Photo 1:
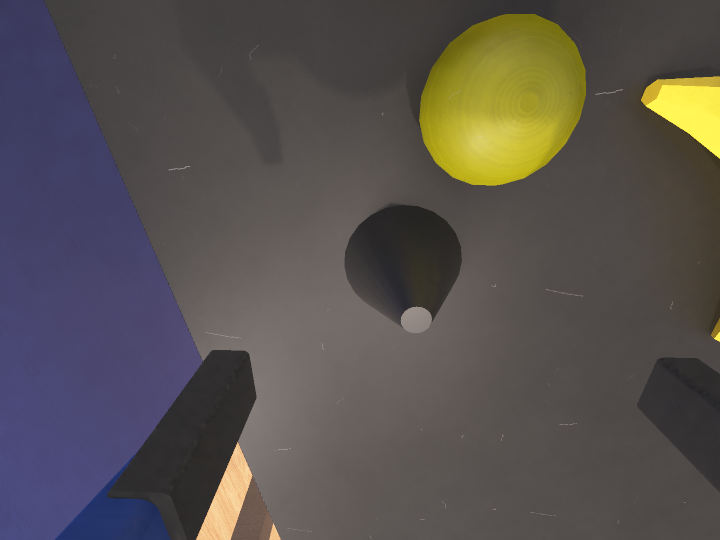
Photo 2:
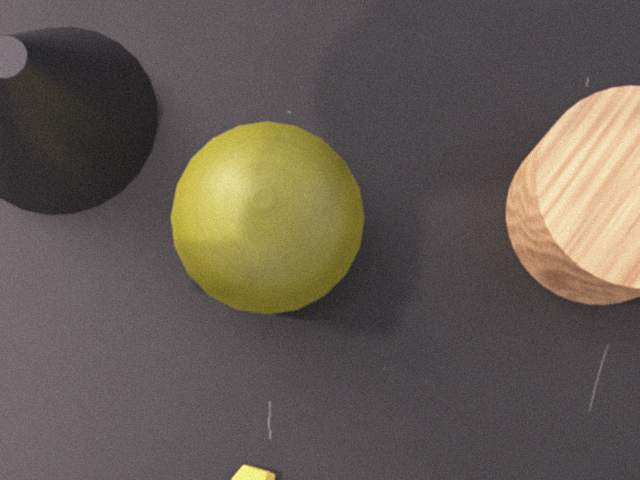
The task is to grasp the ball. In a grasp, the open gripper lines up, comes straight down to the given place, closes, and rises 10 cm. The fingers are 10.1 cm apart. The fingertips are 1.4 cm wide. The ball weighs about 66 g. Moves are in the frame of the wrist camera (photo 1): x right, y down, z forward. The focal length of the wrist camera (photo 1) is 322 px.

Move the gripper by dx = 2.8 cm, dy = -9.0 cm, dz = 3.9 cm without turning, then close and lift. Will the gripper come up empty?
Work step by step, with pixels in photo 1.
Open fingertips: [360, 108] and [629, 107]
Their height above the table: 3.6 cm
Way in: clear.
The fingers overlap it by 2.3 cm from their tips.
Width at the pads: 5.6 cm
Once gripped, the pads press on it about 10° from head-on.
Weight: about 66 g
Center of mass: [495, 108], 0.1 cm horizontally from the middle of where it's gripped
The pads can hold that.
Answer: No
